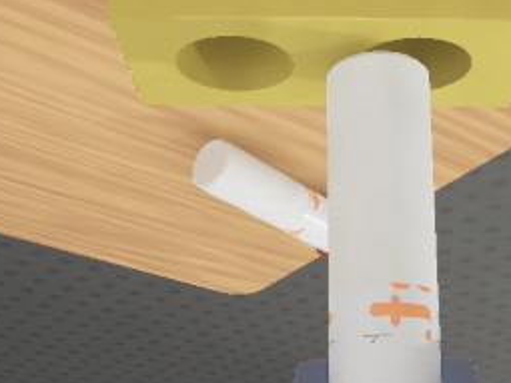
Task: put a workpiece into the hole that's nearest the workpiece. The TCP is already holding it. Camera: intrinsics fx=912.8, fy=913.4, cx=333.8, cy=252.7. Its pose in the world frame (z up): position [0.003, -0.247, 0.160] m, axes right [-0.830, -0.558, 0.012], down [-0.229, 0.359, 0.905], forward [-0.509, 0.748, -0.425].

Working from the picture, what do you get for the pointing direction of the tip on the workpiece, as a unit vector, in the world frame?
[0.10, -0.15, -0.98]

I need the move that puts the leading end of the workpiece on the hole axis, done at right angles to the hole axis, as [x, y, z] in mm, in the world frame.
[-5.6, -2.6, -0.1]

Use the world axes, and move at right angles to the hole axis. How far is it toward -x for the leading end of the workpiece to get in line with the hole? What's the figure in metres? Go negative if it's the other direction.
+0.0056

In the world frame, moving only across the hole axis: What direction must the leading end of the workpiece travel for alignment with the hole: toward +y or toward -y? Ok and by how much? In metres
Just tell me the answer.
-y, 0.0026 m

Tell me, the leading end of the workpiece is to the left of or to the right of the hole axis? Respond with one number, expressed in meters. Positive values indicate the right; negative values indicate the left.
-0.0059

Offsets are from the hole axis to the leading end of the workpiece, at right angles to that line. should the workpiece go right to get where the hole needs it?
yes

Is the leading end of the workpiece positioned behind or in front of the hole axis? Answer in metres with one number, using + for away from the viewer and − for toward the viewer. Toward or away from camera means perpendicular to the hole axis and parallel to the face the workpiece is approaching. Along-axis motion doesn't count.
-0.0015

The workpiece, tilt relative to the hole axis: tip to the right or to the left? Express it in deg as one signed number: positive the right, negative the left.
0

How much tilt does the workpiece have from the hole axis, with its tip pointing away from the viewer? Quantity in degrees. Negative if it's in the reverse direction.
-1
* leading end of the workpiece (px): x=377, y=72
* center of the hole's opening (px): x=412, y=66
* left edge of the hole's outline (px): x=353, y=69
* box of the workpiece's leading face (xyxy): [332, 51, 423, 92]
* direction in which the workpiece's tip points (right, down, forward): [-0.01, -0.97, 0.26]
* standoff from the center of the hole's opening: 0.0016 m
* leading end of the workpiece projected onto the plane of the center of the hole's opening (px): x=377, y=64
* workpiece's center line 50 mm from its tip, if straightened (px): x=383, y=369
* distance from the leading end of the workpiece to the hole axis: 0.0061 m
